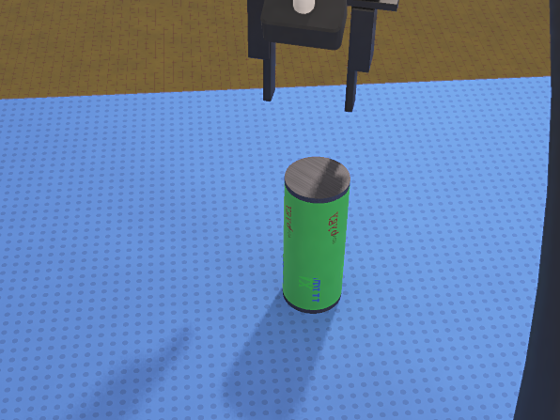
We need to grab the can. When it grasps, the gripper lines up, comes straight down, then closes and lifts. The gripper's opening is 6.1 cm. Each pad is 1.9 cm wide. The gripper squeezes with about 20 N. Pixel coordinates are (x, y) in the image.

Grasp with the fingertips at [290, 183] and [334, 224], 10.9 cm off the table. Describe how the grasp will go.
It's held firmly, and lifts cleanly.
